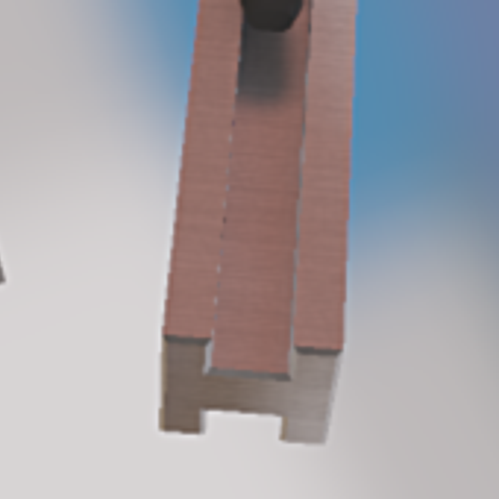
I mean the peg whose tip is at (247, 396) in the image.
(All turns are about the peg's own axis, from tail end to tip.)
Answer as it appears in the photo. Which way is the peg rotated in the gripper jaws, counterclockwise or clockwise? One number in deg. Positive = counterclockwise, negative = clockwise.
+5

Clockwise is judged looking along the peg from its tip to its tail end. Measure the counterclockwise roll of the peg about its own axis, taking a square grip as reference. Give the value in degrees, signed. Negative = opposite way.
+5

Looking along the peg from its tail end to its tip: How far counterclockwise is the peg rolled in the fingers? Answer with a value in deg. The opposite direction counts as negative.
-5

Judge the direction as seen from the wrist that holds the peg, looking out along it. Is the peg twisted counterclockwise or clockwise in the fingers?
Clockwise
